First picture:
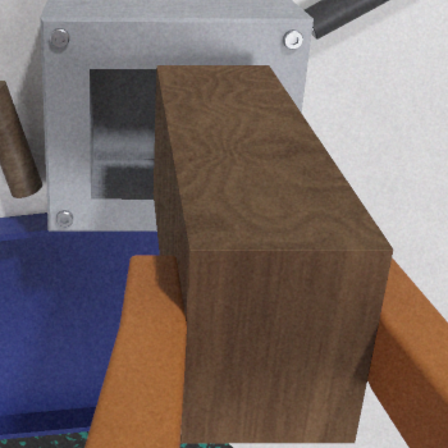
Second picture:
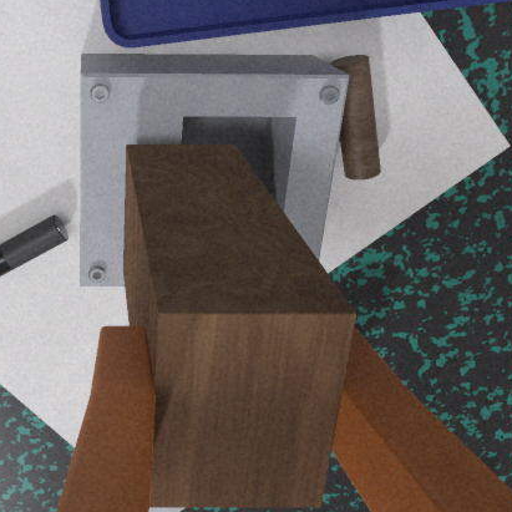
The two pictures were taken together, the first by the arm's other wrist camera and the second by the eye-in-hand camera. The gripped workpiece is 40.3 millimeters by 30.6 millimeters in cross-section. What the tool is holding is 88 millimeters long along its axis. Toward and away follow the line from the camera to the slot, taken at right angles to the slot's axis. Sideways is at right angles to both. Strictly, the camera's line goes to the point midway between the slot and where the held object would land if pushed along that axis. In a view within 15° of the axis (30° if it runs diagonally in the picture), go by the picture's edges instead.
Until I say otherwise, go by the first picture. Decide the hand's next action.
Shift the gripped workpiece 18 mm to the left and 1 mm further from the camera. Then guide it straight in.
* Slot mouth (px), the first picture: (145, 137)
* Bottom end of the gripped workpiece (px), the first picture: (208, 132)
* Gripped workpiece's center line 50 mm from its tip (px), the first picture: (238, 227)
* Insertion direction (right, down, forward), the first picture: [0.00, -0.39, 0.92]
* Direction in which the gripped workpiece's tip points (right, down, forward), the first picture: [0.00, -0.40, 0.92]
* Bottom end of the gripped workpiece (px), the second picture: (176, 210)
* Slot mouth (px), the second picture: (233, 185)
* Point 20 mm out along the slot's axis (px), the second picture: (248, 211)
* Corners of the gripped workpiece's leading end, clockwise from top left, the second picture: (126, 144), (234, 144), (223, 270), (123, 270)
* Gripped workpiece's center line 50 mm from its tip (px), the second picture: (206, 299)
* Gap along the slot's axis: 8 mm
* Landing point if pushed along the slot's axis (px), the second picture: (173, 200)
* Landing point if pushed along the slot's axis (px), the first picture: (205, 121)
